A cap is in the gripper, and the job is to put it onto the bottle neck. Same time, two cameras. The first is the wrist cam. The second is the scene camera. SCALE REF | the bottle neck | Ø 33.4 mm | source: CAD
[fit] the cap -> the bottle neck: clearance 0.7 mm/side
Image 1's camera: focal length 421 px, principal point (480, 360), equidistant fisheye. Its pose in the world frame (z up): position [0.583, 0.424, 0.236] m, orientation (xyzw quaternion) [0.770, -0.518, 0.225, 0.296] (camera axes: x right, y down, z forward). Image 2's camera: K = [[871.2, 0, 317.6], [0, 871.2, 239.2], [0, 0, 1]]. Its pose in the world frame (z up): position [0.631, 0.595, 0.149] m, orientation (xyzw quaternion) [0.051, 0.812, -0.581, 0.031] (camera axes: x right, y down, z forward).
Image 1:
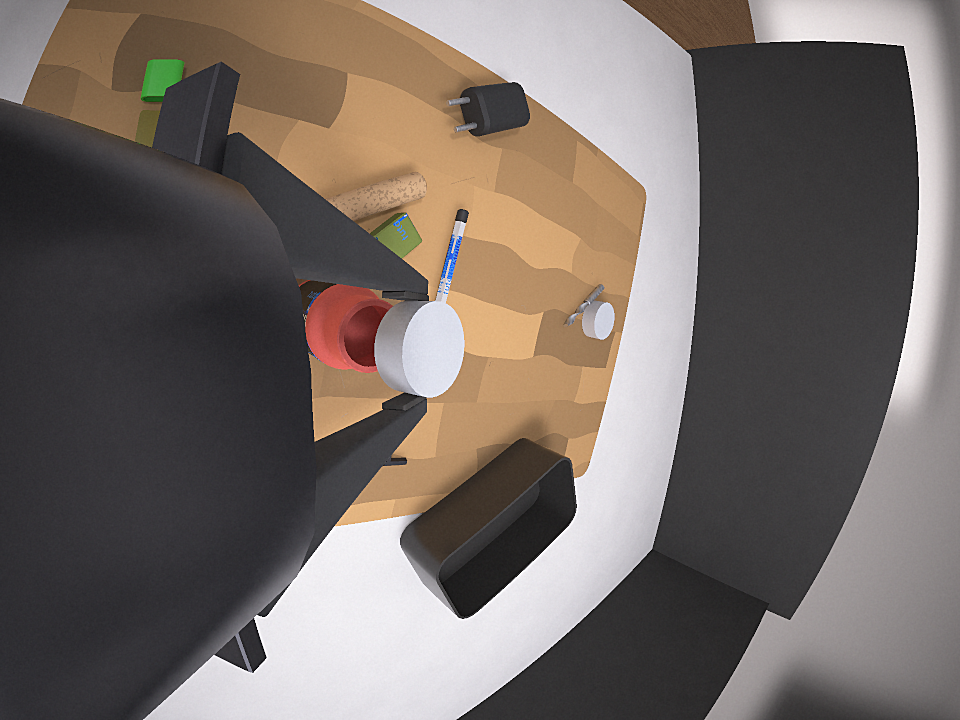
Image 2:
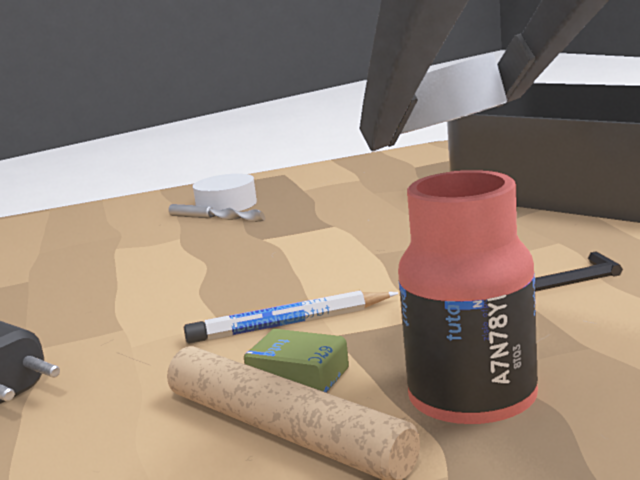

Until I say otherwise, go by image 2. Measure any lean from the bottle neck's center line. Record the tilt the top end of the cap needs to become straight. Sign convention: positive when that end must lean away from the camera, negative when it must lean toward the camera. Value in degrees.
-10.1°
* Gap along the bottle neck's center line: 19.5 mm
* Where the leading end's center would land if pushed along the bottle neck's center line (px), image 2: (451, 179)
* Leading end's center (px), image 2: (447, 119)
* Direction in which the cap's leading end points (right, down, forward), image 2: [0.29, 0.95, 0.12]
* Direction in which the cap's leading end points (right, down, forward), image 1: [-0.83, -0.11, 0.55]

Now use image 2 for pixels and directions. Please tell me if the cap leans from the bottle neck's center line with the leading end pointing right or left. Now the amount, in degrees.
12.2° right

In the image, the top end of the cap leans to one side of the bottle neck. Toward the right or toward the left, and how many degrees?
Toward the left, 12.2°

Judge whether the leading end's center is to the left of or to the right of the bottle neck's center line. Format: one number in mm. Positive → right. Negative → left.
-2.7

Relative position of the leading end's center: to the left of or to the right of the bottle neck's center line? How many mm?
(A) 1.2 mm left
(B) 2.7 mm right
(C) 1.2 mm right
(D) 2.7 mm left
D
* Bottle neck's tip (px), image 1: (372, 336)
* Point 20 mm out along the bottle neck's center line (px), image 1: (394, 345)
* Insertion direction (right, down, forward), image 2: [0.11, 0.94, 0.32]

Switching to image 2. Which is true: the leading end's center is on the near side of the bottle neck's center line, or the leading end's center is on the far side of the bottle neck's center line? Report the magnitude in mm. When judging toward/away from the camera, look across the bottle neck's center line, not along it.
6.0 mm to the far side

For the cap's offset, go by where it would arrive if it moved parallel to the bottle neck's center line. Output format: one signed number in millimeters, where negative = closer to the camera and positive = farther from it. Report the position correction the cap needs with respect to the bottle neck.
-6.0
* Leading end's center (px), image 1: (407, 346)
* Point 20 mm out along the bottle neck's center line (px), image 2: (456, 121)
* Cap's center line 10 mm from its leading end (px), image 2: (438, 88)
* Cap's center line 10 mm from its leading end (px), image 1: (426, 348)
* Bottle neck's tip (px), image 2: (460, 184)
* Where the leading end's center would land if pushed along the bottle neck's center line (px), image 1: (385, 337)

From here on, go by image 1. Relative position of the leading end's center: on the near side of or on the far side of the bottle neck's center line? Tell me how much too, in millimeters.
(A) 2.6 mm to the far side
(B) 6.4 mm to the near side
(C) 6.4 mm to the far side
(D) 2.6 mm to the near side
C

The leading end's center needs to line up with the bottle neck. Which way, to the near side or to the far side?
Near side
